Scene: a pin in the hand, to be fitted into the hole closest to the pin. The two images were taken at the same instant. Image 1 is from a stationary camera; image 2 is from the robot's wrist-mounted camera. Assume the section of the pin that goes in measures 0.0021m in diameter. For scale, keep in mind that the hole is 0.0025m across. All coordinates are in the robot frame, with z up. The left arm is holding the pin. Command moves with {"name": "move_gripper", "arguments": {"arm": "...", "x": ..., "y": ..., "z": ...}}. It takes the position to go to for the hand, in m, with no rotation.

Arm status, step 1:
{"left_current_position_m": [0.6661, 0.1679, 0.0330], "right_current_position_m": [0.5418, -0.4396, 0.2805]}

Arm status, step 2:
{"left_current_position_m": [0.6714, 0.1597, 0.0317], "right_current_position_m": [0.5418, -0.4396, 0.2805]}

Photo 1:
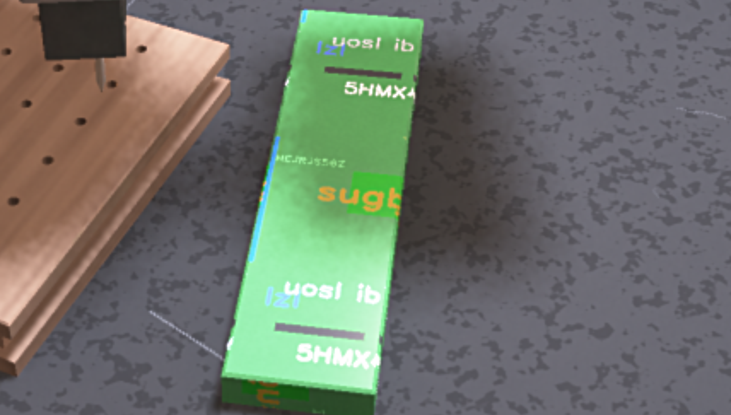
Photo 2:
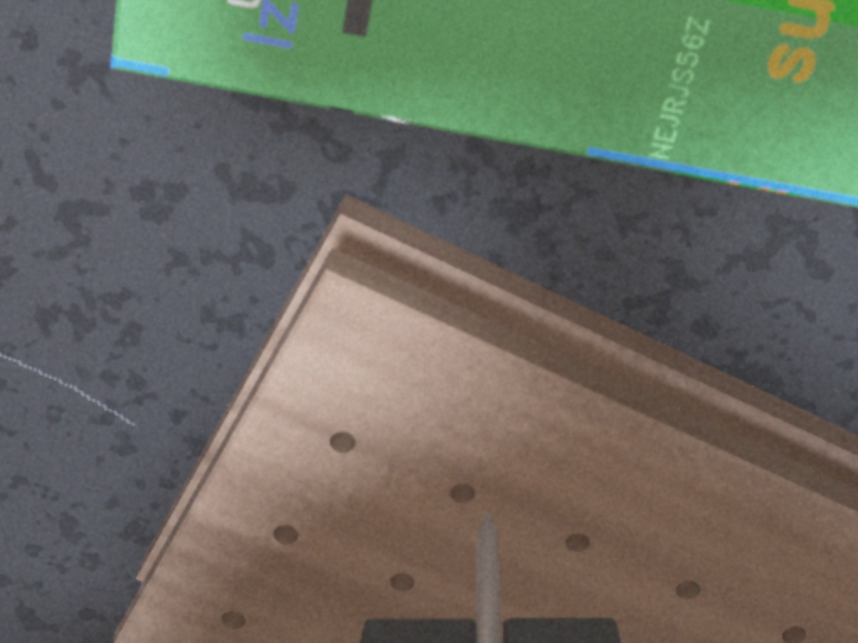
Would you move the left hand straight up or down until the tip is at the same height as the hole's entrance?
{"name": "move_gripper", "arguments": {"arm": "left", "x": 0.6714, "y": 0.1597, "z": 0.0315}}
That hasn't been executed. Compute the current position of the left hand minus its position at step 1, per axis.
[0.0053, -0.0082, -0.0013]
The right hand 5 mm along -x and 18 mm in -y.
{"name": "move_gripper", "arguments": {"arm": "right", "x": 0.5368, "y": -0.4576, "z": 0.2805}}
